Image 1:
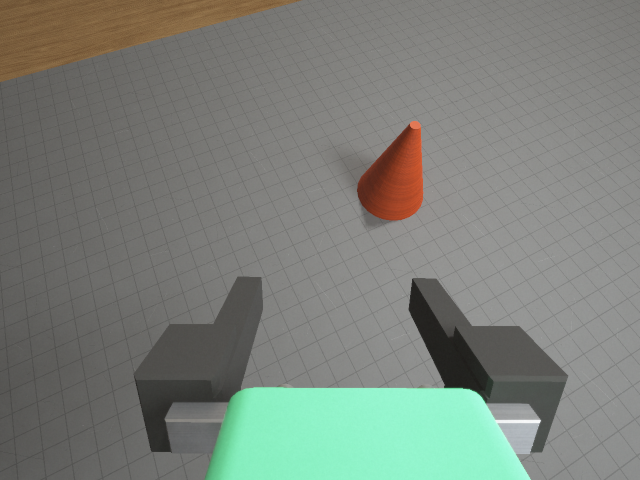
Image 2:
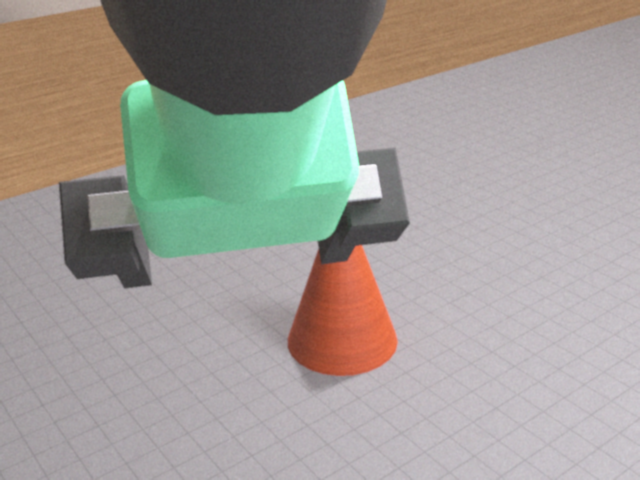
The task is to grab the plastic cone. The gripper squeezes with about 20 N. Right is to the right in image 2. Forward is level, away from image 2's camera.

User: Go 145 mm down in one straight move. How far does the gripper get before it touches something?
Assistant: All the way
